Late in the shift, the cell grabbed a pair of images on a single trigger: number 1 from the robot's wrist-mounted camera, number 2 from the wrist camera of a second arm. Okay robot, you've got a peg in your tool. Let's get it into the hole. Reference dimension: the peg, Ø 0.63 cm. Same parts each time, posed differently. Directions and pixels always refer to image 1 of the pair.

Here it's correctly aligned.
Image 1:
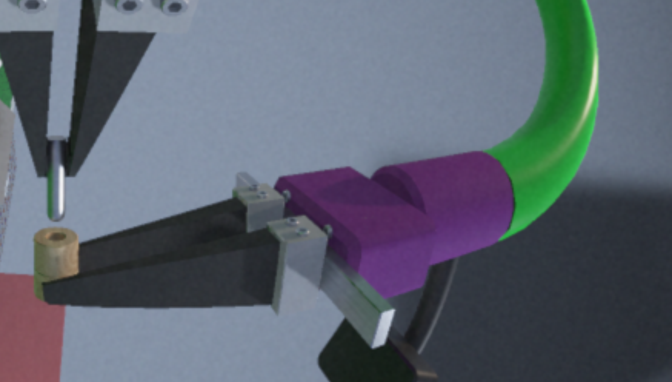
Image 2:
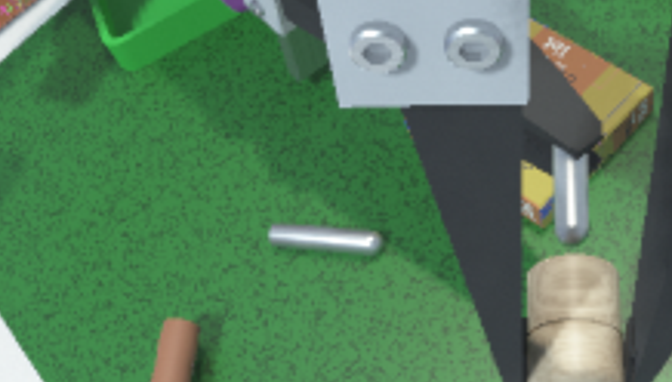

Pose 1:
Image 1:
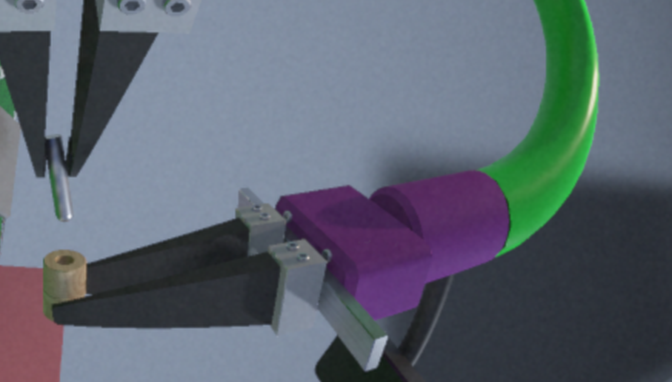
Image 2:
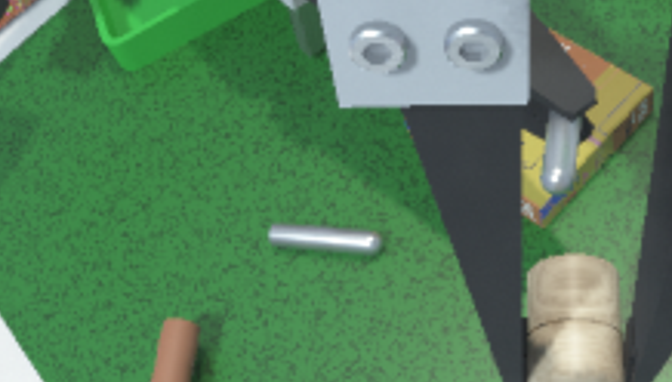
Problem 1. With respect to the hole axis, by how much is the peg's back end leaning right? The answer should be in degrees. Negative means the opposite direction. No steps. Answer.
-9

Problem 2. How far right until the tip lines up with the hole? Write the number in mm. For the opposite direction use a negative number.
-0.1

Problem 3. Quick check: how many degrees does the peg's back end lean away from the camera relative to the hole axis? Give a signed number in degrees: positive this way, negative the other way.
6
